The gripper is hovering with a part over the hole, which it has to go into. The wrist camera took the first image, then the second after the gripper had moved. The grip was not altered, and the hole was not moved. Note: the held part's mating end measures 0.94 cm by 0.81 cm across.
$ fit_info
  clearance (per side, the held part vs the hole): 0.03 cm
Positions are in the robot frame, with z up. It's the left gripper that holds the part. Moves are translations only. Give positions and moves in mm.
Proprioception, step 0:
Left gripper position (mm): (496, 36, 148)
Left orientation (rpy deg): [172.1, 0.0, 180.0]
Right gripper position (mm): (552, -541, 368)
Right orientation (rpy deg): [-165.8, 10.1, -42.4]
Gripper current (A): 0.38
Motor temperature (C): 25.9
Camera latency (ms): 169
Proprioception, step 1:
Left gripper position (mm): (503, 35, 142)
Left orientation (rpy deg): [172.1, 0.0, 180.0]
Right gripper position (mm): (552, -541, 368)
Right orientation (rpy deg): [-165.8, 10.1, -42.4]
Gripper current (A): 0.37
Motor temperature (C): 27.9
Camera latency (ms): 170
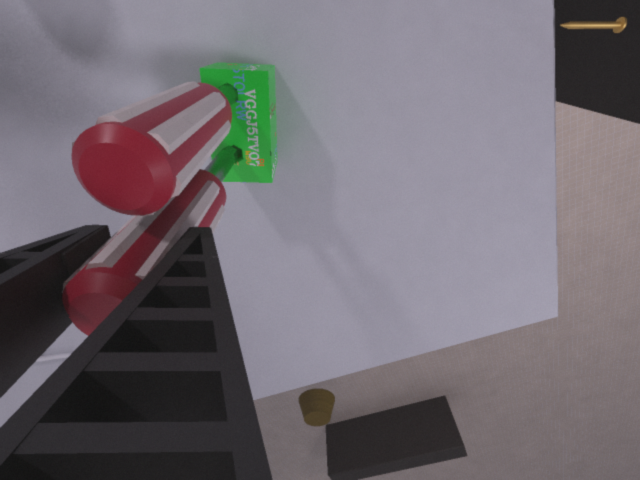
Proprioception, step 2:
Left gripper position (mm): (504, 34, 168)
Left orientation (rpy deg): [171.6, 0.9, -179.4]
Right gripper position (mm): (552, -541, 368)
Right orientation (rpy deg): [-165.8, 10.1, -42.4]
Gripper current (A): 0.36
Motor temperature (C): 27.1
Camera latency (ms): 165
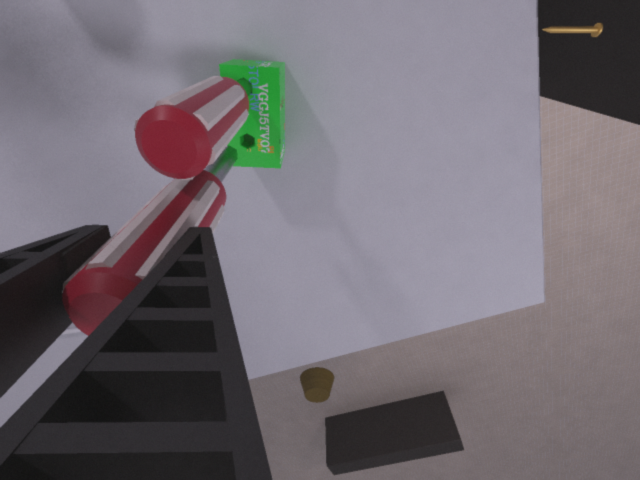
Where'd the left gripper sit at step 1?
(503, 35, 142)
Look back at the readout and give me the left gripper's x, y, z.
(504, 34, 168)
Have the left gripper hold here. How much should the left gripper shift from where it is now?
(0, 0, 0)
